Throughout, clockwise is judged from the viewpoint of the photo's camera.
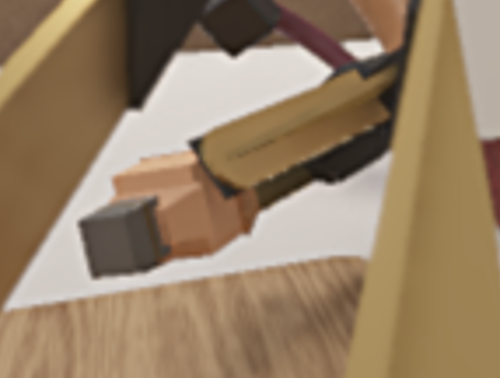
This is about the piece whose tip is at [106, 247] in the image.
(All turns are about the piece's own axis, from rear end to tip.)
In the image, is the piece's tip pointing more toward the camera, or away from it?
toward
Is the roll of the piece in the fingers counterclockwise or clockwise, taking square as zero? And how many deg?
clockwise, 28 deg
